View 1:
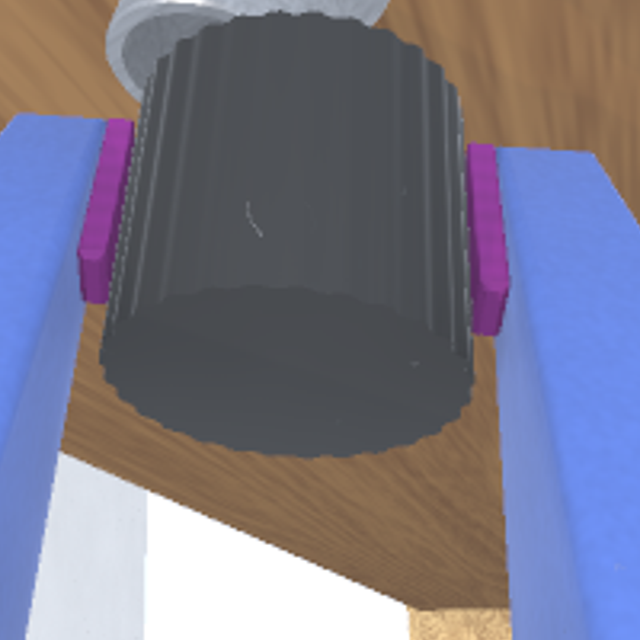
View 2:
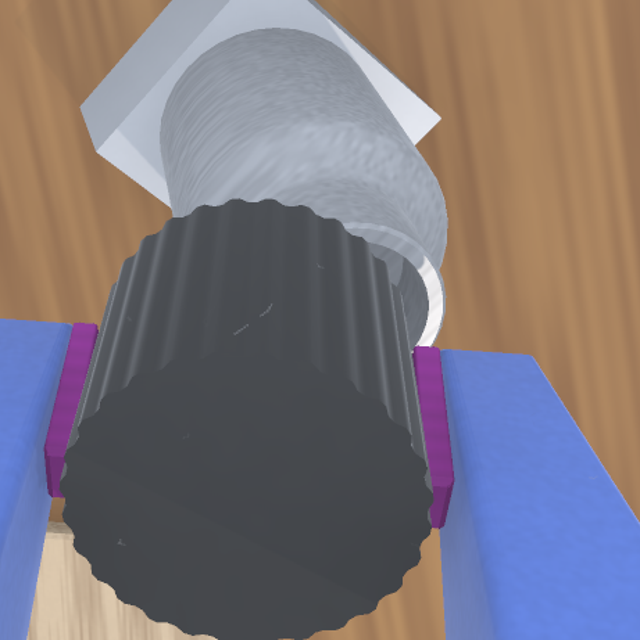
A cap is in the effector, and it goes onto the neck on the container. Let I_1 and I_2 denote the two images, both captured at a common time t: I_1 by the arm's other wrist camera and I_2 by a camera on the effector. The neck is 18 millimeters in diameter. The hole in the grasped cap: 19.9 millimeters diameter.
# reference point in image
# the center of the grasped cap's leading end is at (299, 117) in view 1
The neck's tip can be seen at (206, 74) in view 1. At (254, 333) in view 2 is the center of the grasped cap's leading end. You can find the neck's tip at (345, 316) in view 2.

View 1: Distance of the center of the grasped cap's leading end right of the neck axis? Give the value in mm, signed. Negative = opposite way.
+8
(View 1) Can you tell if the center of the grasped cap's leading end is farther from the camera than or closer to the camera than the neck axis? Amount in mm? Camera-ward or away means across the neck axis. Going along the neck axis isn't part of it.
2 mm closer
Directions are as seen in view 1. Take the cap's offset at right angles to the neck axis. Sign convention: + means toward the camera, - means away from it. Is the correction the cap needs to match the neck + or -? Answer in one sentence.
The correction is -.
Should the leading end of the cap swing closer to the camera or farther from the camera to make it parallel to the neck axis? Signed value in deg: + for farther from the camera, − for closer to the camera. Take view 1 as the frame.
-3
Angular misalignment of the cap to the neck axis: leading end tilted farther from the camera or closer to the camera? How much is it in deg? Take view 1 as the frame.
3 degrees farther
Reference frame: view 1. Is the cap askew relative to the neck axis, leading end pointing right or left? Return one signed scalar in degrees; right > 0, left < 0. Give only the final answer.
-10
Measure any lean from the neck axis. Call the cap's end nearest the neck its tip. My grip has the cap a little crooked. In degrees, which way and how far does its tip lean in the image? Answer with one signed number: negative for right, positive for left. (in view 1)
10°
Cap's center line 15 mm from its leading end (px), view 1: (289, 281)
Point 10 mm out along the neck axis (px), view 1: (172, 171)
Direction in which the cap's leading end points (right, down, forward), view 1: [0.10, -0.75, 0.65]
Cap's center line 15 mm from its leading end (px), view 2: (247, 439)
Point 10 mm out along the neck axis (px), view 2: (372, 379)
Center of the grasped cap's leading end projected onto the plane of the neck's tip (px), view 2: (250, 318)
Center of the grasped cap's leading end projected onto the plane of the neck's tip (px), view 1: (306, 94)
